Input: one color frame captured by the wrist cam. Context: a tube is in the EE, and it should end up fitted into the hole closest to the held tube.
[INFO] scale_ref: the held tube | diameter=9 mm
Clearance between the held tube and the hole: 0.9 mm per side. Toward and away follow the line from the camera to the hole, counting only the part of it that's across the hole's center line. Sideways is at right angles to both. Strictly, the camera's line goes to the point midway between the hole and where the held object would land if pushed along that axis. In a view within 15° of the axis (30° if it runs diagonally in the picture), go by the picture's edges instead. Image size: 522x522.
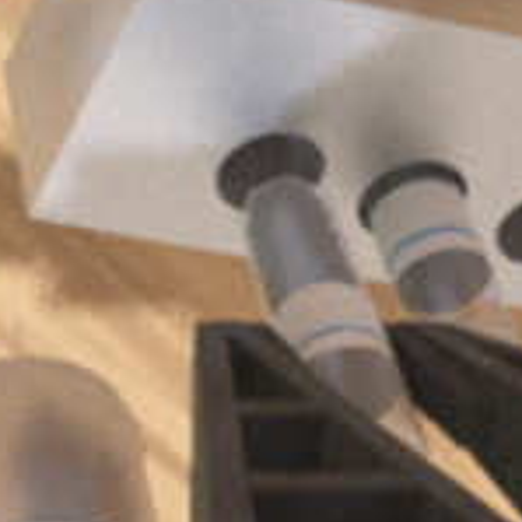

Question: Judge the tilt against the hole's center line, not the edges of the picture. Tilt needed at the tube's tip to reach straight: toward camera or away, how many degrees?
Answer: Toward, 12°
